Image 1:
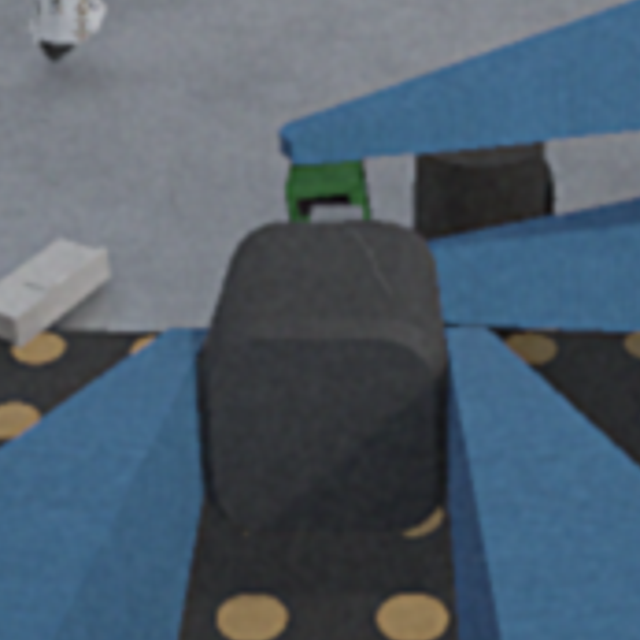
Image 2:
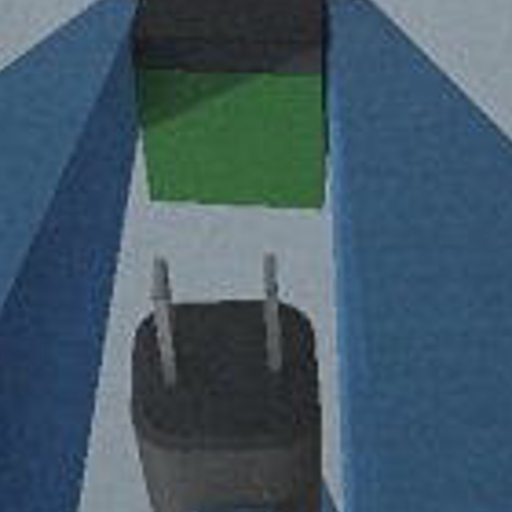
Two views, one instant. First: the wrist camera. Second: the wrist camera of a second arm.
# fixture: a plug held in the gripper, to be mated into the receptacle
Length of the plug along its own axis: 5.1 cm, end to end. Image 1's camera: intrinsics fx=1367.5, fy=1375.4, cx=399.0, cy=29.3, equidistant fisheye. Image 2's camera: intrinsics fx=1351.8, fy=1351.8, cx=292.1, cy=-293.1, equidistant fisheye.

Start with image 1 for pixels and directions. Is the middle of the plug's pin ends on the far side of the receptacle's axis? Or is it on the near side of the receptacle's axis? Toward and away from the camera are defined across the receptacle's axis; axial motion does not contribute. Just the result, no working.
near side

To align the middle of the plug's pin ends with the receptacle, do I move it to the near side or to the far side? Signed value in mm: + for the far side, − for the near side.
+4.1

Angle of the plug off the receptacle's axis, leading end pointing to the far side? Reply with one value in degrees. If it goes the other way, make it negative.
0.0

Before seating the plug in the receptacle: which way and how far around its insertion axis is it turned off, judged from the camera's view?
clockwise 7.2°

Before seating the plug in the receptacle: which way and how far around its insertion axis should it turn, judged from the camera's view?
counterclockwise 7.2°
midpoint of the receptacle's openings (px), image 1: [330, 248]
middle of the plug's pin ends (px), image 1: [338, 258]
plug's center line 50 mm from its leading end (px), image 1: [323, 435]
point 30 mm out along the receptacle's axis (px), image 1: [321, 329]
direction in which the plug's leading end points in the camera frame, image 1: [-0.01, -0.17, 0.99]
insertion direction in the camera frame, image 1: [-0.01, -0.17, 0.99]
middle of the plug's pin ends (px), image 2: [214, 275]
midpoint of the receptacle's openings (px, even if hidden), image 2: [241, 172]
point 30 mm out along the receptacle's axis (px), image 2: [253, 334]
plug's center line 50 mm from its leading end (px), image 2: [237, 486]
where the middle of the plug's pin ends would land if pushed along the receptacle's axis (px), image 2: [205, 185]
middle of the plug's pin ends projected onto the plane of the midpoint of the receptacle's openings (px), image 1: [342, 221]
